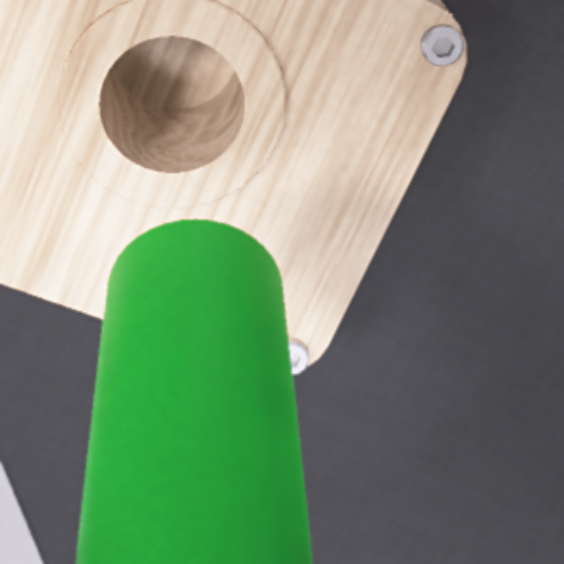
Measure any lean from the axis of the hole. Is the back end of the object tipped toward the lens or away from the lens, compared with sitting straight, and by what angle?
Away from the lens, 6.9°
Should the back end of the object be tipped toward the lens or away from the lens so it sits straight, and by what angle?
Toward the lens, 6.9°
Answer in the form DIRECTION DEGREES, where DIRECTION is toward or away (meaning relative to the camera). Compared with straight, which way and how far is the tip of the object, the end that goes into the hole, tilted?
toward 6.9
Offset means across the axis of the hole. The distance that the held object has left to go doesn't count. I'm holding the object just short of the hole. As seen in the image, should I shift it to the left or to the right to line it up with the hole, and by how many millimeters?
To the left, 3.7 mm
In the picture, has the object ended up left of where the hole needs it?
No
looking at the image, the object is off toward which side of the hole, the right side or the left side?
the right side
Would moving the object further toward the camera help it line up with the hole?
Yes
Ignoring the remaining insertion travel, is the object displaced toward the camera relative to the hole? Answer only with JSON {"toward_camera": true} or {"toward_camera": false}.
{"toward_camera": false}
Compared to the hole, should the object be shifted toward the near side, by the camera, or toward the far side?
Toward the near side, 8.6 mm.
